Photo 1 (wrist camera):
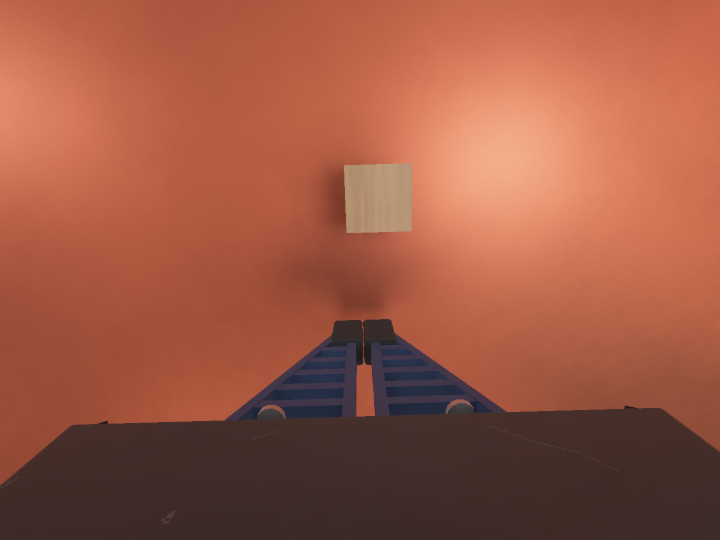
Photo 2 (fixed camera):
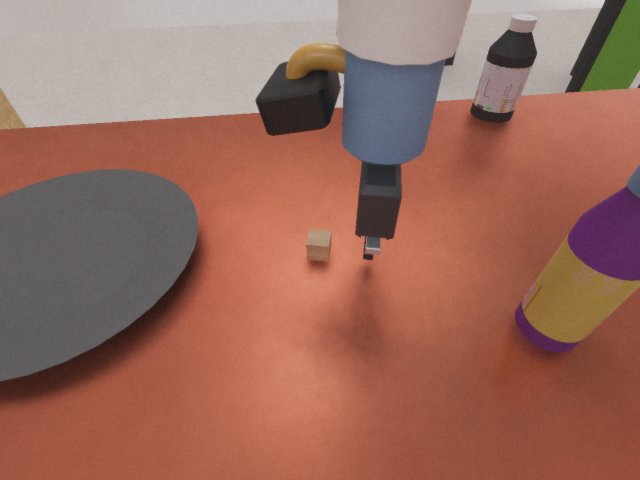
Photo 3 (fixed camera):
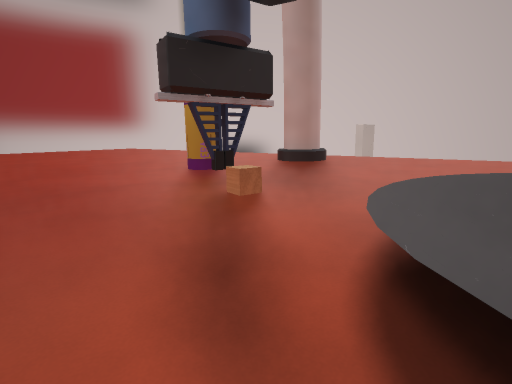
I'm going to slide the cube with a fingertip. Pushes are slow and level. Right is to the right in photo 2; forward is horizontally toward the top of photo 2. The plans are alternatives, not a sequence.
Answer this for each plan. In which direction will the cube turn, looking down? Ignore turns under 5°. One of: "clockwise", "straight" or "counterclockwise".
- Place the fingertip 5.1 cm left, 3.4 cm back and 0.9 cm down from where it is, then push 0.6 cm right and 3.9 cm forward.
straight
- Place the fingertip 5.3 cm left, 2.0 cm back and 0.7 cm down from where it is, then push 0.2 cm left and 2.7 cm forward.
clockwise
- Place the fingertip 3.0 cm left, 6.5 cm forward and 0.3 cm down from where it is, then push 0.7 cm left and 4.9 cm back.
clockwise
